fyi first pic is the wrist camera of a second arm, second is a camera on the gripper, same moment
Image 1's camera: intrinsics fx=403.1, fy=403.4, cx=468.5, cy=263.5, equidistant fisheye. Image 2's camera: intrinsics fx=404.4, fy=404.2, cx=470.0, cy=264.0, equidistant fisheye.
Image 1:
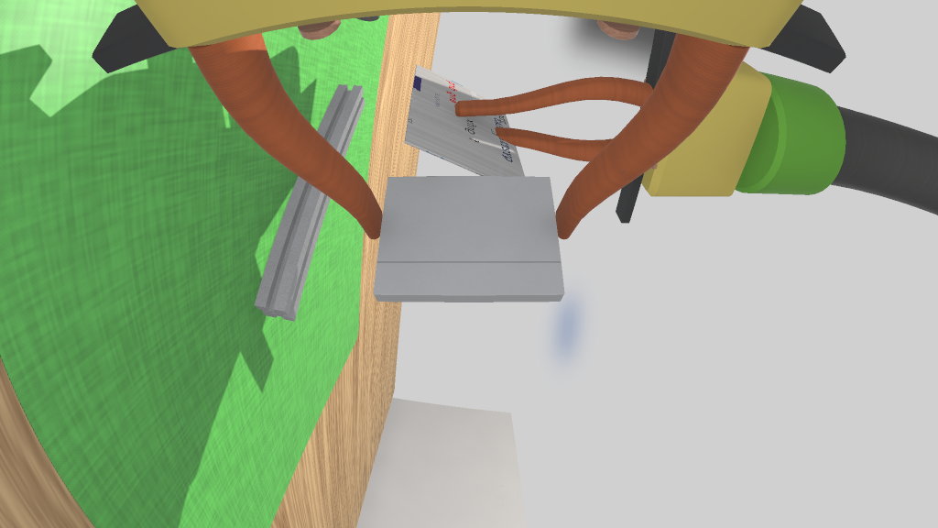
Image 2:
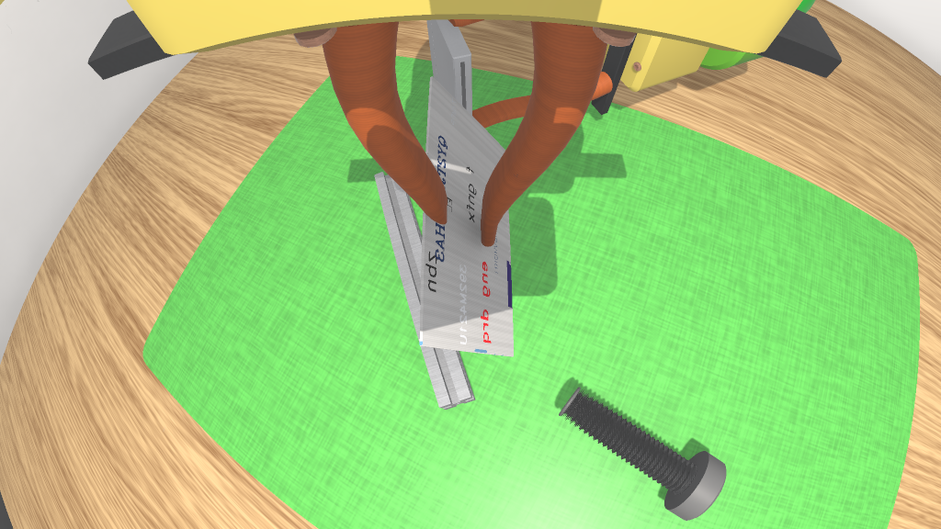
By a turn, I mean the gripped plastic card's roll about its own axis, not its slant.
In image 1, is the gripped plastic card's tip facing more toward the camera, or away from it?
toward

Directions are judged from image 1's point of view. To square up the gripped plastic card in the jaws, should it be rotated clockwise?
no

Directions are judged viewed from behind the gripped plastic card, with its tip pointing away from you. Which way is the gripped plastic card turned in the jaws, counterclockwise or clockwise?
counterclockwise
